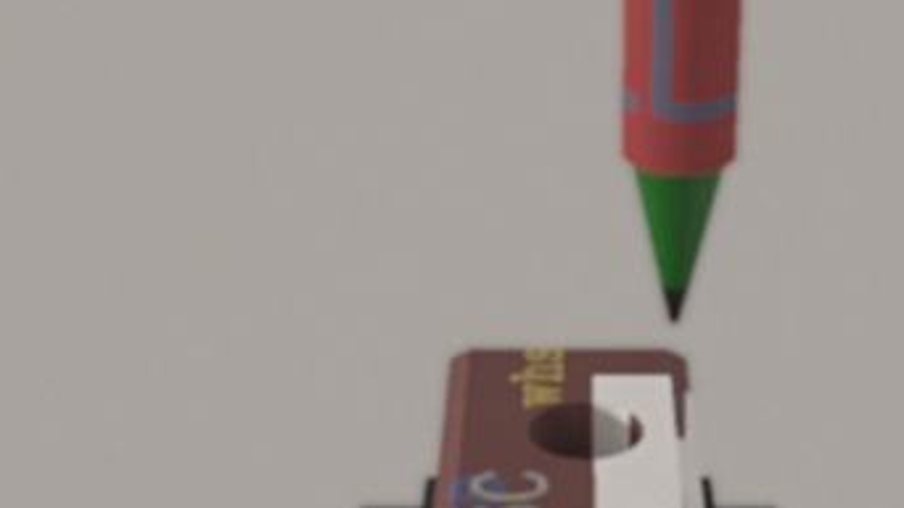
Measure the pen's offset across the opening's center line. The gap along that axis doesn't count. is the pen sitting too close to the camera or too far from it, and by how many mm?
too close to the camera, 1 mm
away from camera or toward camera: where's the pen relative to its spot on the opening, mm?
toward camera, 1 mm
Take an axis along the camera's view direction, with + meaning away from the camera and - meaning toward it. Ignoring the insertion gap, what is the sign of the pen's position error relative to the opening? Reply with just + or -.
-
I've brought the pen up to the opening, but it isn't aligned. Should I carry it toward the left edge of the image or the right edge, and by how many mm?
The left edge, 7 mm
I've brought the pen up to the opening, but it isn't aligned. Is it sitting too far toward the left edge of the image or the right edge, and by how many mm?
The right edge, 7 mm
